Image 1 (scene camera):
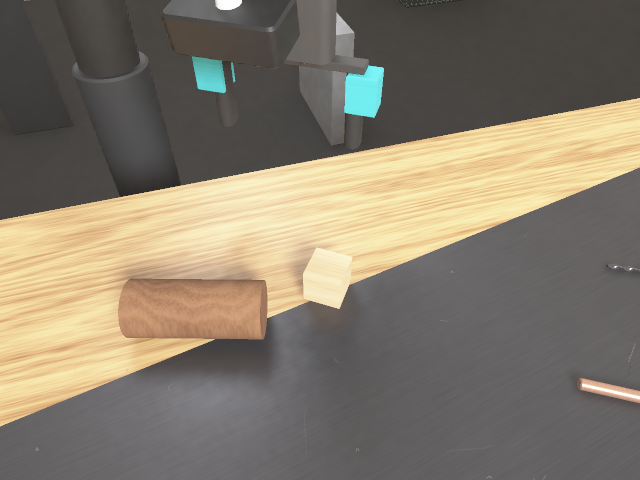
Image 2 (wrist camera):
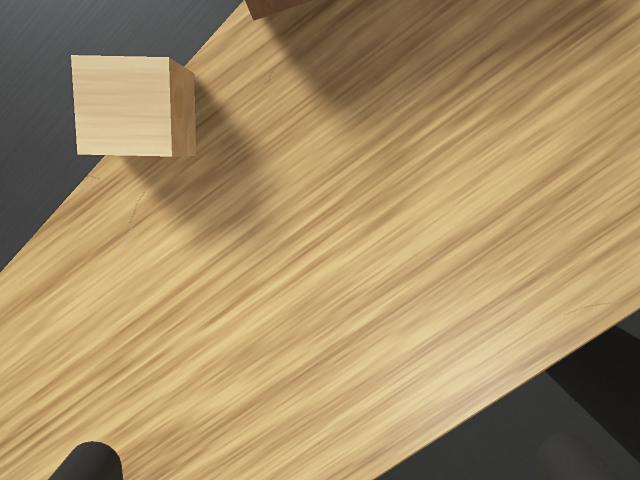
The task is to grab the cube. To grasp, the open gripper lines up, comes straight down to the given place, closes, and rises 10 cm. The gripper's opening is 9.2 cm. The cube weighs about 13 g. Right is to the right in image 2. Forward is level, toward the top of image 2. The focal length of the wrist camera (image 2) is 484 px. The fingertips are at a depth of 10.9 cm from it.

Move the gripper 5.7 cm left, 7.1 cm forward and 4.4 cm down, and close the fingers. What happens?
The fingers miss it, and close on air.

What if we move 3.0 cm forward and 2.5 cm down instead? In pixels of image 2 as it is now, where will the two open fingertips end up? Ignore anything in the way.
(155, 310) and (500, 304)

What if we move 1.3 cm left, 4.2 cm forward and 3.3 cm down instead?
(117, 261) and (448, 255)
